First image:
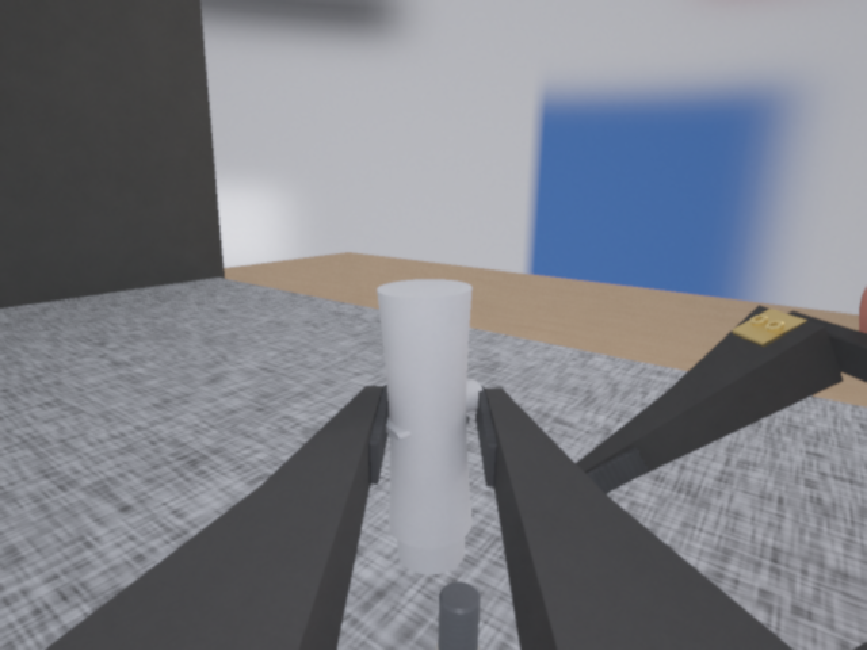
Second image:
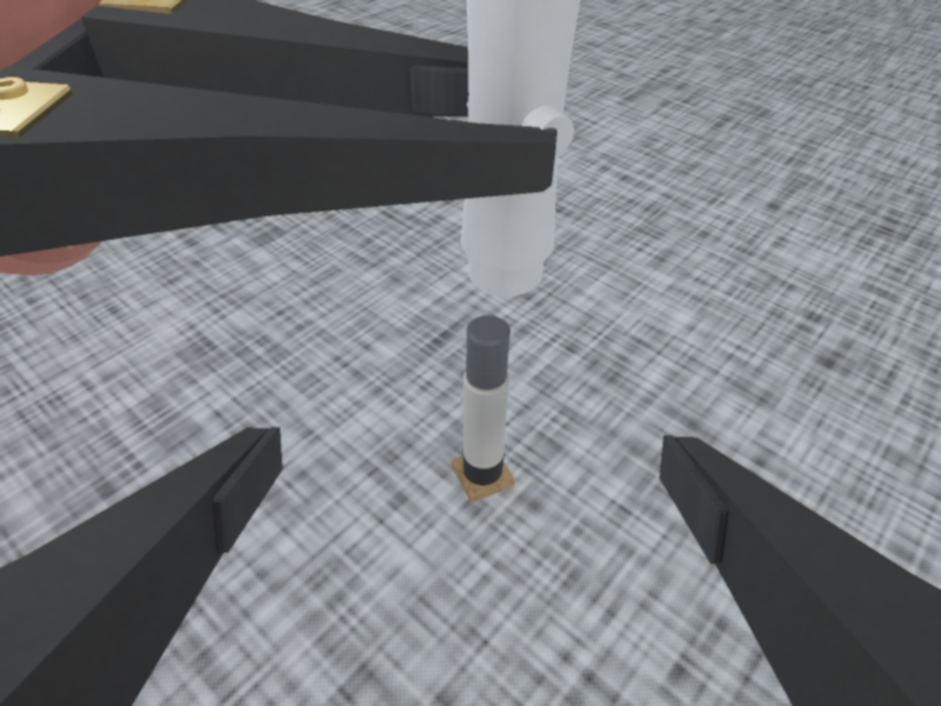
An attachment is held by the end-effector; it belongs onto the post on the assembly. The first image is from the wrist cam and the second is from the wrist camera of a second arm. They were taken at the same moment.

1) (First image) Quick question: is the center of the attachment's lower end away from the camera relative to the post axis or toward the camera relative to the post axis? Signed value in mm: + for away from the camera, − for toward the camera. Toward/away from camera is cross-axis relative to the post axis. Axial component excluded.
2.8

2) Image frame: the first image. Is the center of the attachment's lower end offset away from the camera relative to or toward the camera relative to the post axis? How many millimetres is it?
Away, 2.8 mm

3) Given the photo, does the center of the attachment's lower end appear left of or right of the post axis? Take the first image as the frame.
Left

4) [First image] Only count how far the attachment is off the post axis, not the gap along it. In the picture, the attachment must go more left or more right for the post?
More right

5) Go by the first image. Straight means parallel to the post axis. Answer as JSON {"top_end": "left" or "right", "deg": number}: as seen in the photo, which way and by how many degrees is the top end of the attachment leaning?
{"top_end": "left", "deg": 2}

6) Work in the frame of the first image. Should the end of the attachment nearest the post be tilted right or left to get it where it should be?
left
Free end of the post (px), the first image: (459, 594)
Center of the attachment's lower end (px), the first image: (431, 551)
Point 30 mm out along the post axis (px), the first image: (463, 497)
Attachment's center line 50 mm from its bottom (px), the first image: (426, 377)
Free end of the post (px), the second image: (488, 327)
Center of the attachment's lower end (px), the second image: (505, 274)
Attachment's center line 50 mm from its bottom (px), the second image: (518, 67)
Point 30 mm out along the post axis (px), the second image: (492, 228)
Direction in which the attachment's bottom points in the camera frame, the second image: [-0.02, 0.73, 0.69]
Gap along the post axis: 11.2 mm
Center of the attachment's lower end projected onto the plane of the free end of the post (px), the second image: (503, 308)
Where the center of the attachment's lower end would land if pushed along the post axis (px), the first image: (430, 585)

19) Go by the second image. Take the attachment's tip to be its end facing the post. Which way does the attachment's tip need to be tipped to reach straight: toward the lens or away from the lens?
Away from the lens, by 2°.

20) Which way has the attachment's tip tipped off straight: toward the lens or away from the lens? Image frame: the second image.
Toward the lens, by 2°.

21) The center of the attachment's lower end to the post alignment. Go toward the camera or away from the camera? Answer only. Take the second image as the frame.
Toward

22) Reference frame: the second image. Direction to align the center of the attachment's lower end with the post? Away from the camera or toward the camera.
Toward
